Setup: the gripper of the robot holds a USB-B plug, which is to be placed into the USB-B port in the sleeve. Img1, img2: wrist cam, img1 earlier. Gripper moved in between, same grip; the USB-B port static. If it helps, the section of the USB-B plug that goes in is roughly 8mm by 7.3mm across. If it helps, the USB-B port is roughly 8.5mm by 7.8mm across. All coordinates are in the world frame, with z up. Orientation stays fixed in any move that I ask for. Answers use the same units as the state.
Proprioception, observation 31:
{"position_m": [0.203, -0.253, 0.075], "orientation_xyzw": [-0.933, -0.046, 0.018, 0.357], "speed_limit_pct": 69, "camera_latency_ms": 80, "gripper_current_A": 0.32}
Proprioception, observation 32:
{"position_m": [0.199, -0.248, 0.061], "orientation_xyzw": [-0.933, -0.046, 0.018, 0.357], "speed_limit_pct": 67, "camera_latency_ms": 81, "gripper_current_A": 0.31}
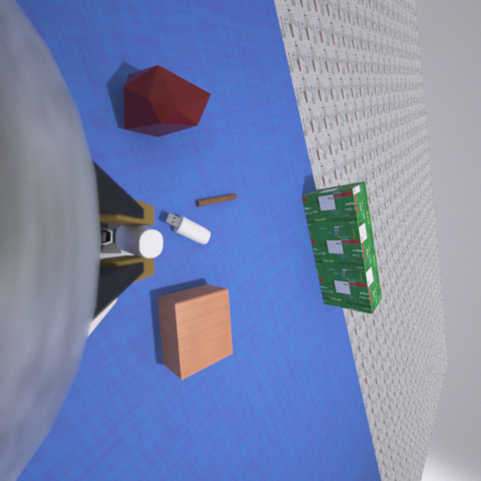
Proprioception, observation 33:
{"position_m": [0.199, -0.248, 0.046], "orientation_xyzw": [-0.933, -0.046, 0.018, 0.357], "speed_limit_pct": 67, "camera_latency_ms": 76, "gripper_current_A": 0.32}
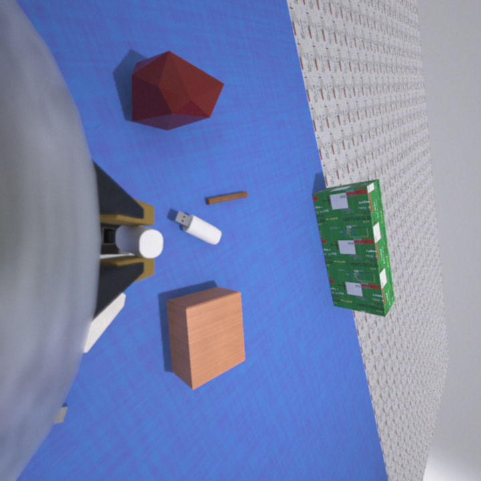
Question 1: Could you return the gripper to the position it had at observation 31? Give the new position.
[0.203, -0.253, 0.075]
